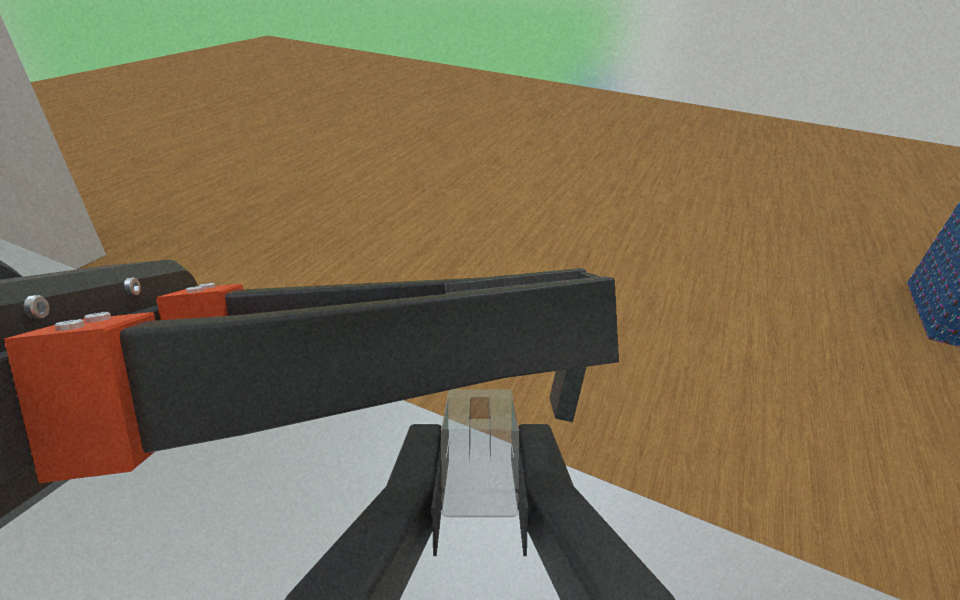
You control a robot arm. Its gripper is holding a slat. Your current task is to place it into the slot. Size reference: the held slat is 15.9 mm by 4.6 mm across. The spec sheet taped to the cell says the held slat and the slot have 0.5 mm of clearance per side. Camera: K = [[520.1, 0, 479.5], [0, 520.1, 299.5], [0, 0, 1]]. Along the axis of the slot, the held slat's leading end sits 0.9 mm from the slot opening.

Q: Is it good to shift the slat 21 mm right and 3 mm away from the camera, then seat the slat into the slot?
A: Not yet. That move goes the wrong way. Tilt the slat's tail end 12° left, pivoting on its tip. Twist it 3° counterclockwise, as seen from its tail end. Shift the slat 21 mm left and 3 mm away from the camera. Then push it straight in.
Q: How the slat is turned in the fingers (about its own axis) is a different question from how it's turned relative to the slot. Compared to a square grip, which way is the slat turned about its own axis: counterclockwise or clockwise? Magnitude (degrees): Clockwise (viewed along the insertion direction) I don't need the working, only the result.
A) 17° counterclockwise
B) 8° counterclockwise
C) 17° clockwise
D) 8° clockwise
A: D
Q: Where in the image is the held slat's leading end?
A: (560, 409)
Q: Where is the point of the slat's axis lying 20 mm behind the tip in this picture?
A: (577, 337)
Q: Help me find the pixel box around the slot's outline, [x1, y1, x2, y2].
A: [469, 396, 490, 418]
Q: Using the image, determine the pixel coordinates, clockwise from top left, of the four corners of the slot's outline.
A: (470, 396), (489, 396), (490, 418), (469, 418)
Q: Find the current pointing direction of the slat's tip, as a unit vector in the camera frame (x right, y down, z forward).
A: [-0.20, 0.97, 0.14]
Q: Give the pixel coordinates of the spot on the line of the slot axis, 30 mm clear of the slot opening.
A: (479, 298)
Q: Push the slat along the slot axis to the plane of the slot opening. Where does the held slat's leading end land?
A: (560, 413)
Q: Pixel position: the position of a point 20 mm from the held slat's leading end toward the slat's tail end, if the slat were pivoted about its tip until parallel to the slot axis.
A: (562, 335)
